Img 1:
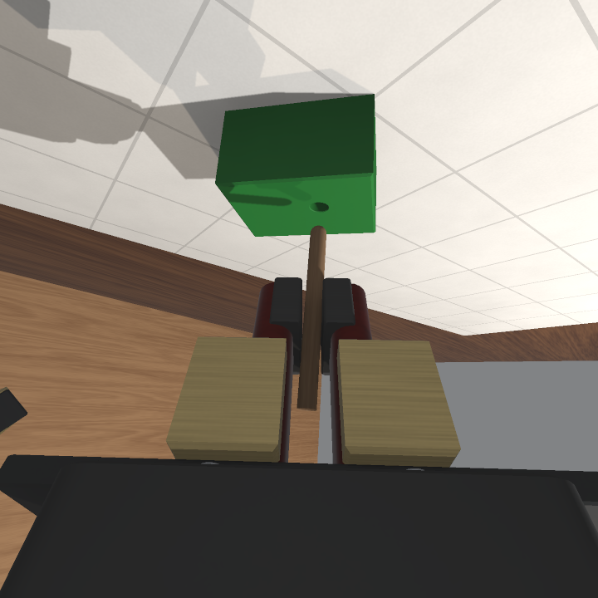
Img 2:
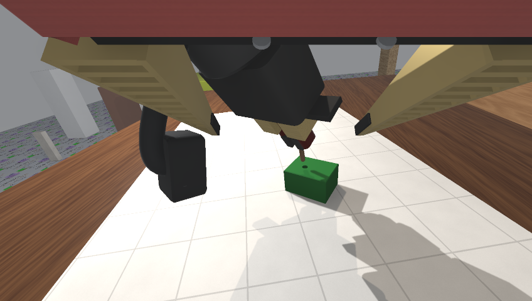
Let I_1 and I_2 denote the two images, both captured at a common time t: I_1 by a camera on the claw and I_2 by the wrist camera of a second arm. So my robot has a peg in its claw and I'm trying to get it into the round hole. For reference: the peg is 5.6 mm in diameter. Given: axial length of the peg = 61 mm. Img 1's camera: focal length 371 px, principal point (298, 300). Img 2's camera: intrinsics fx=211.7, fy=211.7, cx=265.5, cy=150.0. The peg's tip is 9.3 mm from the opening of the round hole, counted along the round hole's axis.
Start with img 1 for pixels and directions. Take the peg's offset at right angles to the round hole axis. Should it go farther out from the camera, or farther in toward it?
Farther out from the camera, 3 mm.
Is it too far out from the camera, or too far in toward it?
Too far in toward the camera, 3 mm.
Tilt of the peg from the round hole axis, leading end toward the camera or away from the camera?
Away
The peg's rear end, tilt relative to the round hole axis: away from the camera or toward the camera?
Toward
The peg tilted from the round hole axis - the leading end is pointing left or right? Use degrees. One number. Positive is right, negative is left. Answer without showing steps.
0
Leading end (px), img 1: (318, 227)
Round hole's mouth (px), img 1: (319, 207)
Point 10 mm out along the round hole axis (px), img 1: (317, 232)
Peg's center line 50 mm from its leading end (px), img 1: (309, 369)
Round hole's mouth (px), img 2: (305, 166)
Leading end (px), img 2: (303, 161)
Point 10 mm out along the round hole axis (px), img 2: (304, 159)
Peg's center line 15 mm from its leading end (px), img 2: (301, 150)
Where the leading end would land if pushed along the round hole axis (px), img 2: (303, 167)
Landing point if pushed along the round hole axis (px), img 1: (320, 203)
